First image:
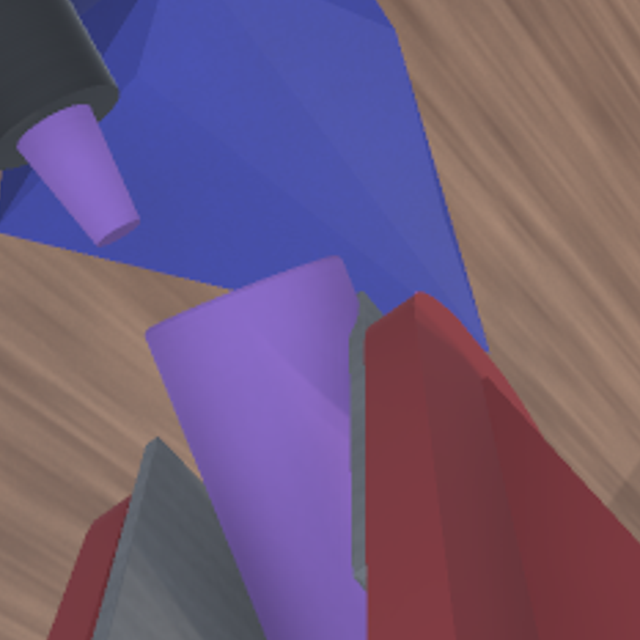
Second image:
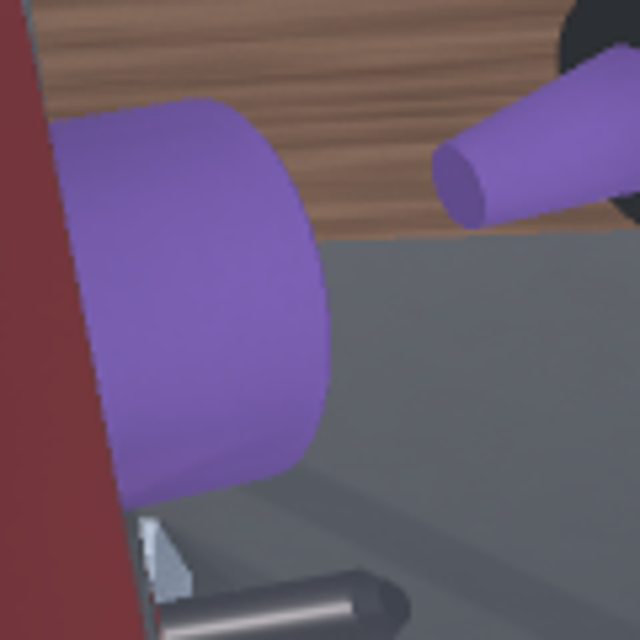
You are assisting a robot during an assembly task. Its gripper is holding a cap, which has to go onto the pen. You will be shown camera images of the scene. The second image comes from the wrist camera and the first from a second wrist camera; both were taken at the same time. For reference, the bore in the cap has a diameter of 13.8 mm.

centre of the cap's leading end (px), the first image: (242, 293)
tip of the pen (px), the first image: (118, 233)
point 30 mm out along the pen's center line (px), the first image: (329, 575)
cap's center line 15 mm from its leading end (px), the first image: (313, 471)
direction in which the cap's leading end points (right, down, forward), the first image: [-0.37, -0.93, -0.04]
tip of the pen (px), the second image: (457, 186)
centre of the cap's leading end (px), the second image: (231, 286)
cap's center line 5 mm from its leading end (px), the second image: (128, 306)
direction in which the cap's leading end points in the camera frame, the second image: [0.92, -0.15, 0.36]
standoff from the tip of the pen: 8.2 mm
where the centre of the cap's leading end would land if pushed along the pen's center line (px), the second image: (392, 222)
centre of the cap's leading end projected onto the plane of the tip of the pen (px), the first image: (187, 204)
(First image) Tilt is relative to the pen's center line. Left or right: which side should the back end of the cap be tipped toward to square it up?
Right
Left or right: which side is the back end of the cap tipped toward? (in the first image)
Left
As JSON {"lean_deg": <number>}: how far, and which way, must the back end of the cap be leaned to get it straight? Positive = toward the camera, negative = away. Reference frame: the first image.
{"lean_deg": 4}
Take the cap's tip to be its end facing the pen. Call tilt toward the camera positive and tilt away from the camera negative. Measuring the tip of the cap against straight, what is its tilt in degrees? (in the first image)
+4°
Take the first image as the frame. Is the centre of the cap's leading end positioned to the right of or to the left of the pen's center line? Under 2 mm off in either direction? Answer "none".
right
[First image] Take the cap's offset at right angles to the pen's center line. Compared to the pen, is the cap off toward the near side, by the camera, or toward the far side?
Toward the far side, 3.8 mm.
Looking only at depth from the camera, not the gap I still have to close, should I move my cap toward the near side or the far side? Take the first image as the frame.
Toward the near side.
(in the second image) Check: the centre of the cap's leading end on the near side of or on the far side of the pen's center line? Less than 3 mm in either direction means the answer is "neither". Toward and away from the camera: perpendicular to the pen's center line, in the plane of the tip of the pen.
far side
